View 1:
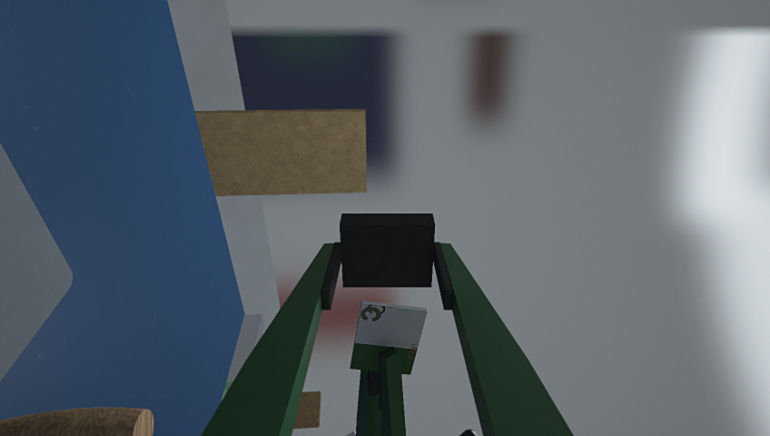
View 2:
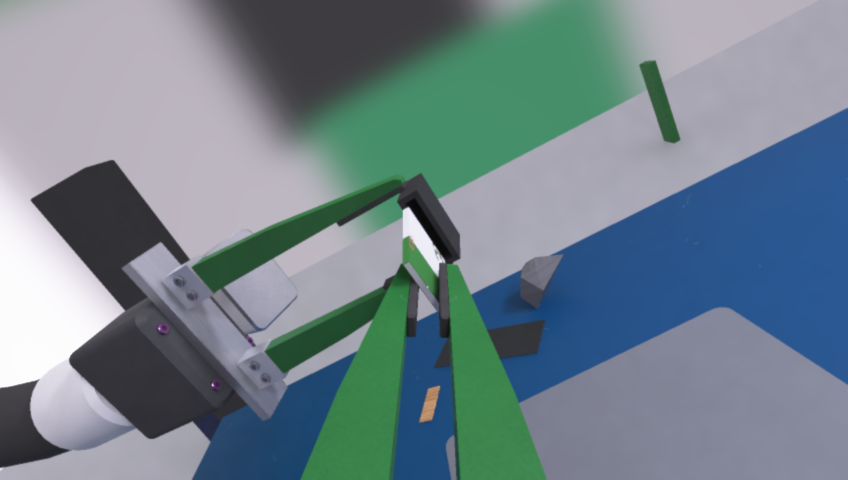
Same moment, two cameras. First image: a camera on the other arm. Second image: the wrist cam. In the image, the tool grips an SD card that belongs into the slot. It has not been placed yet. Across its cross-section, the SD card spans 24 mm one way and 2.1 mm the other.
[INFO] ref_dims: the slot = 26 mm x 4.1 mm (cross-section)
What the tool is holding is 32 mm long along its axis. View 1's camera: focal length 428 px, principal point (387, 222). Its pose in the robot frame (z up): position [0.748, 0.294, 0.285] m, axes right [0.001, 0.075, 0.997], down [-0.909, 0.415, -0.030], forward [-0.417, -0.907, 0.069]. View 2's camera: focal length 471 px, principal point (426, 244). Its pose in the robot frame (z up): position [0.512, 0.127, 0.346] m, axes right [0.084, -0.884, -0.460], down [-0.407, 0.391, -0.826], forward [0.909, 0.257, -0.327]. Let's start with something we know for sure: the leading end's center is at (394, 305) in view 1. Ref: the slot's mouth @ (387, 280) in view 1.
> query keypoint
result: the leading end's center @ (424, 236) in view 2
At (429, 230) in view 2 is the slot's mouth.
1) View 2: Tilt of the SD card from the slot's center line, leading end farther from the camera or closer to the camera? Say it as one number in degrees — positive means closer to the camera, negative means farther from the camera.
7

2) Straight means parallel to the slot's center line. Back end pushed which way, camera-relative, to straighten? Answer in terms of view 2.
Toward the camera.

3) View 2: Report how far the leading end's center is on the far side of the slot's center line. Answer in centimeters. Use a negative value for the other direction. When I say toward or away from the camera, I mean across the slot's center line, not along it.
-0.23

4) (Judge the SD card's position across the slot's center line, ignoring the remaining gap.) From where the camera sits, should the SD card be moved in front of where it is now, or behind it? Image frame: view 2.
behind

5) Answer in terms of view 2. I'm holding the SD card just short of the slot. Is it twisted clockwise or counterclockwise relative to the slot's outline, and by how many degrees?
Clockwise, 2 degrees.

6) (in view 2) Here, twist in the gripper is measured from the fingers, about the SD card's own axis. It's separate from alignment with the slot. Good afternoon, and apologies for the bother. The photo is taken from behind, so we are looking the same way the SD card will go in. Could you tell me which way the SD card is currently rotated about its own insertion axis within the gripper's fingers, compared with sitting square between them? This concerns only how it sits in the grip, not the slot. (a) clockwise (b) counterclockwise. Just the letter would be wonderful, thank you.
b

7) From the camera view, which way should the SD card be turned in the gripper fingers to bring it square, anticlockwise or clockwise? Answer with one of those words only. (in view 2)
clockwise

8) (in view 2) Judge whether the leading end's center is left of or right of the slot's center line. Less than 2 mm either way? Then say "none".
none

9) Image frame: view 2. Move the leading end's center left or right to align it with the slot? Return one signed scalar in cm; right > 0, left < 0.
0.14

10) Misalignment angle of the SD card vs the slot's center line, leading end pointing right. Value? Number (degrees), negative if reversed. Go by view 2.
-6
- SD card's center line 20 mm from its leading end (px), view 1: (385, 347)
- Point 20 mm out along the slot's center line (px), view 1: (387, 325)
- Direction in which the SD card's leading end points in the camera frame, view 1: [0.17, -0.88, -0.45]
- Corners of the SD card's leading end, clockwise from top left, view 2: (403, 209), (408, 206), (444, 260), (439, 263)
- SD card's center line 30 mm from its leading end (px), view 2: (428, 289)
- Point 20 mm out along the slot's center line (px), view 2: (426, 253)
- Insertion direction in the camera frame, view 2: [0.05, -0.39, 0.92]
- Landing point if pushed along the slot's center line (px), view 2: (426, 224)
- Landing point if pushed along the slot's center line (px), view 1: (394, 280)

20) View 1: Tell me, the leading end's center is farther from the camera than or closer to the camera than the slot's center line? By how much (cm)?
Farther, 0.04 cm
